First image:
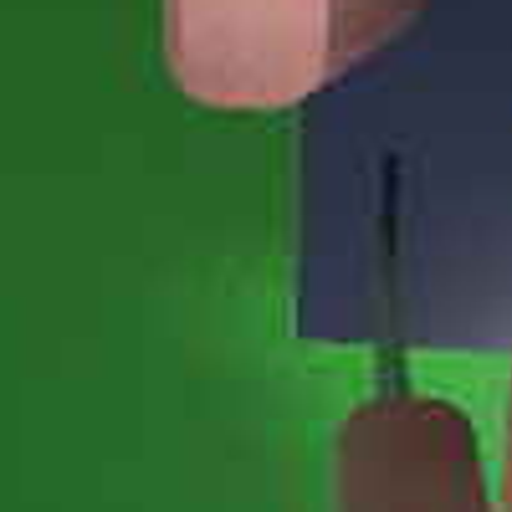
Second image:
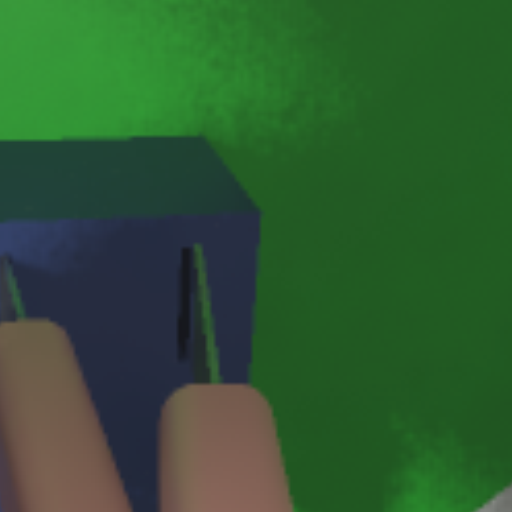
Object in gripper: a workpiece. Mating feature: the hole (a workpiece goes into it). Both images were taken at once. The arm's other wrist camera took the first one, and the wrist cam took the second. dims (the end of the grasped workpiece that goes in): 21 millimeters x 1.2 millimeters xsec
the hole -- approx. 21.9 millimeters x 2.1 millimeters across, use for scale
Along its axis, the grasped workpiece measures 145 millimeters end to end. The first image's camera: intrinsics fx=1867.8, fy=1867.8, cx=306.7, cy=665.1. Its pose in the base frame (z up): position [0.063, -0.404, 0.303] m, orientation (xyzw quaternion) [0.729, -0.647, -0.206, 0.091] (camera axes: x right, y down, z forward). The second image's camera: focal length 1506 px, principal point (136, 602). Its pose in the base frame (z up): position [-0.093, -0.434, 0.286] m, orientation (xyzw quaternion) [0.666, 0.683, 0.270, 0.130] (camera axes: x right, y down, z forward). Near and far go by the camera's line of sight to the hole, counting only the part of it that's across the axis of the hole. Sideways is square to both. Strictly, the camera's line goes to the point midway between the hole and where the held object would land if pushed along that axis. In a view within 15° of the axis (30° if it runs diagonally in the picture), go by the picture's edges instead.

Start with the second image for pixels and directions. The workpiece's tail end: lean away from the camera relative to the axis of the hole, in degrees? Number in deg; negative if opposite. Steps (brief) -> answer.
Leading end at (195, 296)
50 mm back along its center line: (207, 400)
If it were straight, that would be at (268, 424)
The difference has a component of 47.6 px towards the camera
At about 5.97 px/mm, that's 47.6 / 5.97 = 8.0 mm
Its tail end leans asin(8.0 / 50) = 9° that way, so its leading end points away from the camera
So: -9
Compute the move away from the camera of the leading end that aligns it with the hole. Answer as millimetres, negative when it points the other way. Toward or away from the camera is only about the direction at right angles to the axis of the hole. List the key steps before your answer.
The second image: leading end at (195, 296), hole at (184, 305)
The first image: leading end at (380, 288), hole at (389, 230)
Let g be the gap along the axis, d the offset away from the second image's camera, and s the offset to the right in the second image
s ≈ 2.5 mm
In the second image it looks -0.4 mm out along the axis: 0.43 g + 0.9 d - 0.01 s = -0.4
In the first image it looks 7.0 mm out along the axis: 0.23 g - 0.42 d + 0.88 s = 7.0
Solving: g = 10.7 mm, d = -5.5 mm
So: 5.5
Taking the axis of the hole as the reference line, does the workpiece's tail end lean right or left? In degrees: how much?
7° left
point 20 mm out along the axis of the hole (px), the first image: (367, 258)
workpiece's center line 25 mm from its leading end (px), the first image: (387, 347)
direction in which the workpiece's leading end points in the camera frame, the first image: [0.00, -0.48, 0.88]
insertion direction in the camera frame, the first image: [0.18, -0.40, 0.90]
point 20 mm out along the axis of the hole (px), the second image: (209, 349)
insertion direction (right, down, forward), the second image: [-0.18, -0.54, 0.82]
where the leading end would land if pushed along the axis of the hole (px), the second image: (182, 273)
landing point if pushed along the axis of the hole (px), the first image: (391, 272)
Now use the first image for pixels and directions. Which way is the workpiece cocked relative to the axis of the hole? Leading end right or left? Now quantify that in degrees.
10° left
